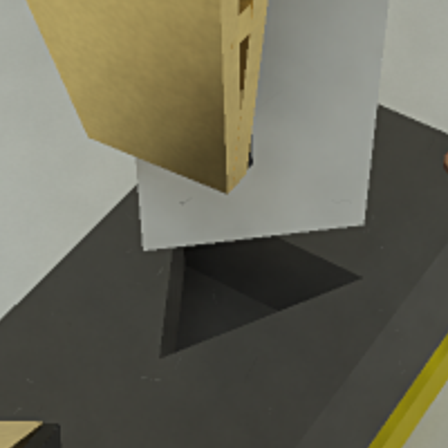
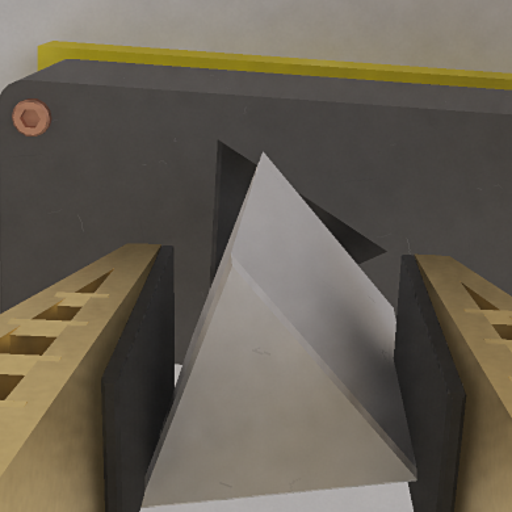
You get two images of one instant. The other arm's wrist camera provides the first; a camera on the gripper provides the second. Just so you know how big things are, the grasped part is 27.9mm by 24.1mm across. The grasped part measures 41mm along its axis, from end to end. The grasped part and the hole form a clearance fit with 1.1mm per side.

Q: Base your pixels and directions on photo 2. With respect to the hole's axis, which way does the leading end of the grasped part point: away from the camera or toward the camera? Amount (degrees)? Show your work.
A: Leading end at (282, 265)
30 mm back along its center line: (269, 366)
If it were straight, that would be at (284, 363)
The difference has a component of 3.3 px away from the camera
At about 8.91 px/mm, that's 3.3 / 8.91 = 0.4 mm
Its tail end leans asin(0.4 / 30) = 1° that way, so its leading end points toward the camera
Final answer: toward, 1 degree
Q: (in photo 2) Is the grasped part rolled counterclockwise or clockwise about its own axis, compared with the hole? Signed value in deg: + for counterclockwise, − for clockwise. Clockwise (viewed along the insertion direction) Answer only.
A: -16
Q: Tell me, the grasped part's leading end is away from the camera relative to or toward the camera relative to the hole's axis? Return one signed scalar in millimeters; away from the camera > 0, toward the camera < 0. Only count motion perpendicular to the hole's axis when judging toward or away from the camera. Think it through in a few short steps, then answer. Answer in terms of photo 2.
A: Photo 2: leading end at (282, 265), hole at (270, 243)
Photo 1: leading end at (243, 197), hole at (234, 272)
Let g be the gap along the axis, d the offset away from photo 2's camera, and s the offset to the right in photo 2
s ≈ 1.8 mm
In photo 2 it looks 3.0 mm out along the axis: 0.31 g + 0.95 d - 0.02 s = 3.0
In photo 1 it looks 9.6 mm out along the axis: 0.66 g + 0.38 d - 0.65 s = 9.6
Solving: g = 17.8 mm, d = -2.6 mm
Final answer: -2.6
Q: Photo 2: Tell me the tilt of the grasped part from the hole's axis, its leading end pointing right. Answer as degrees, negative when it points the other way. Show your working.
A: Leading end at (282, 265)
30 mm back along its center line: (269, 366)
If it were straight, that would be at (284, 363)
The difference has a component of 15.6 px left
At about 9.76 px/mm, that's 15.6 / 9.76 = 1.6 mm
Its tail end leans asin(1.6 / 30) = 3° that way, so its leading end points right
Final answer: 3
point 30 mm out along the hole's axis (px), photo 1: (230, 108)
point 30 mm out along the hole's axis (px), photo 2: (268, 318)
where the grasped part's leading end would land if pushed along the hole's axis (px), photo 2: (282, 226)
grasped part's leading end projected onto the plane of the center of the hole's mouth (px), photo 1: (244, 288)
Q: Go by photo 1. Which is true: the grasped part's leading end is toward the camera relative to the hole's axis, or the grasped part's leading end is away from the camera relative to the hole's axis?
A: toward
